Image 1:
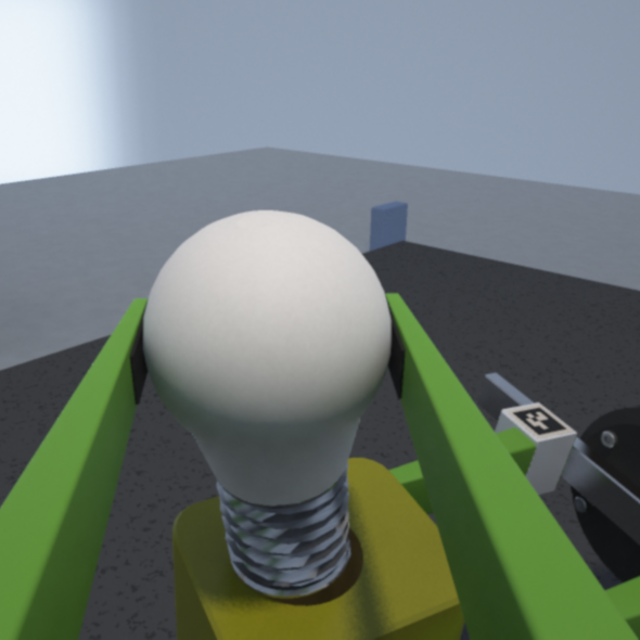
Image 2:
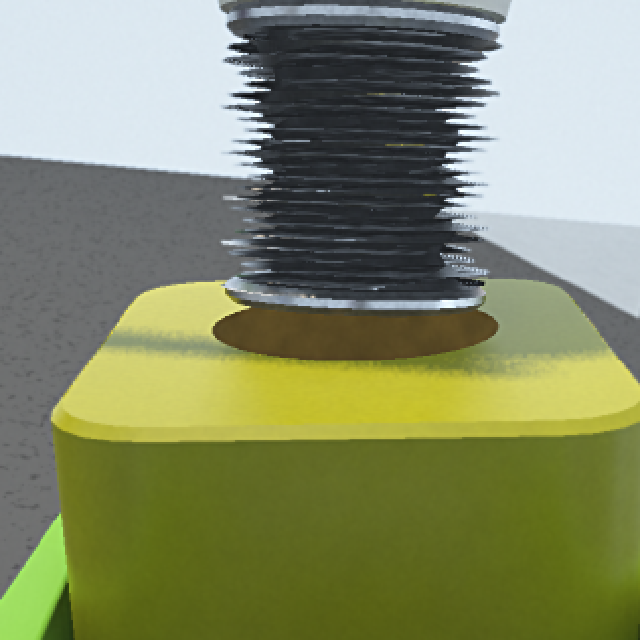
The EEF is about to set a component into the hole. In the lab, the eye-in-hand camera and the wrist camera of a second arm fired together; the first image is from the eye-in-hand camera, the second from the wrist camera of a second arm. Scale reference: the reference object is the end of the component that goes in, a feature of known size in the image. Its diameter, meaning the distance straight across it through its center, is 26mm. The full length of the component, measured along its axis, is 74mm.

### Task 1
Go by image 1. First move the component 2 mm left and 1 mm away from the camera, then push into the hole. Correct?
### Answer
Not yet. That move goes the wrong way. Swing the component's rear end 7° right, pivoting on its leading end. Shift the component 2 mm right and 1 mm away from the camera. Then guide it straight in.
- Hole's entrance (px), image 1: [299, 552]
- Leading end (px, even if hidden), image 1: [289, 550]
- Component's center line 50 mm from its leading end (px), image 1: [269, 350]
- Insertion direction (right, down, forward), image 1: [-0.04, 0.87, 0.49]
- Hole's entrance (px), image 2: [355, 325]
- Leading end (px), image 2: [355, 303]
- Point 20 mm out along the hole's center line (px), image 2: [351, 104]
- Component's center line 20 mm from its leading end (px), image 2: [361, 84]
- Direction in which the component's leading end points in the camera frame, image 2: [-0.03, 0.97, 0.25]
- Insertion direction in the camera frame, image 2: [0.01, 0.93, 0.36]
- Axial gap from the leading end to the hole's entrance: 2 mm
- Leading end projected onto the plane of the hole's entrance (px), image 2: [355, 319]
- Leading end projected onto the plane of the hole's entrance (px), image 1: [289, 555]
